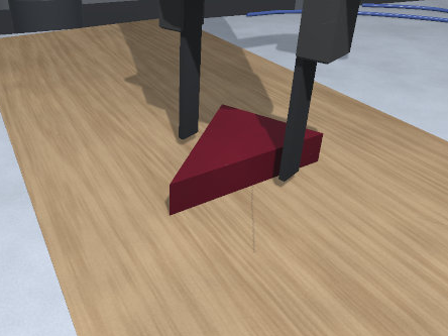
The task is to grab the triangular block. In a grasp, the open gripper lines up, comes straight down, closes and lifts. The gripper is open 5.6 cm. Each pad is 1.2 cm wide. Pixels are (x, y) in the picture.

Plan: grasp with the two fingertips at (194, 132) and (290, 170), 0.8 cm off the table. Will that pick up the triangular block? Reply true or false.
true
